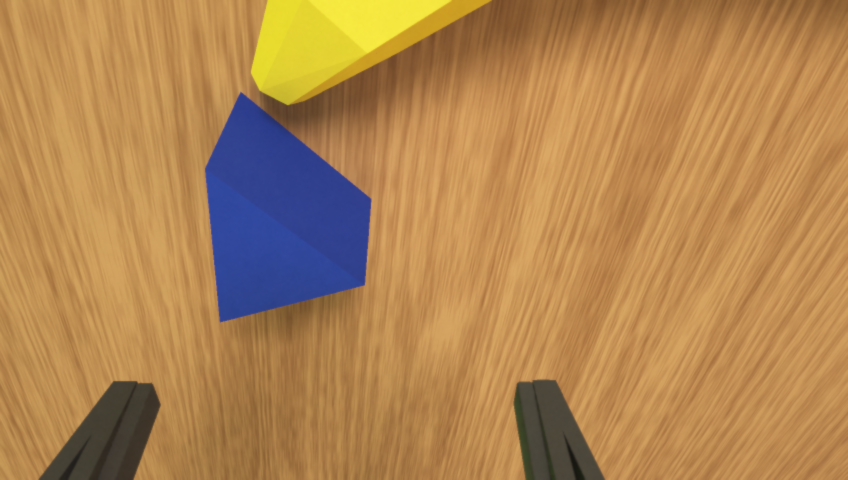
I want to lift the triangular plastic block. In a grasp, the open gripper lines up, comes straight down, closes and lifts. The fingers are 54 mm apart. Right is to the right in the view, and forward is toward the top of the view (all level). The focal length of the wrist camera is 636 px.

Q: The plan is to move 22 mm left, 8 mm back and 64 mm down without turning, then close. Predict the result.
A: It's held firmly, and lifts cleanly.

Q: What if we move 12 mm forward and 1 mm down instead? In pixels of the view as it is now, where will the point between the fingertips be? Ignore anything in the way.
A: (331, 333)

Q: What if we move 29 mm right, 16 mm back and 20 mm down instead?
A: (504, 360)

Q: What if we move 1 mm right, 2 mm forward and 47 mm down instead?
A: (359, 203)

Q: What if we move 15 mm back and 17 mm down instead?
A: (352, 370)

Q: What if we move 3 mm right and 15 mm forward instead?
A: (349, 320)

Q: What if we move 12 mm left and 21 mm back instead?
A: (276, 469)

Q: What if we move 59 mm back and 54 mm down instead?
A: (372, 366)
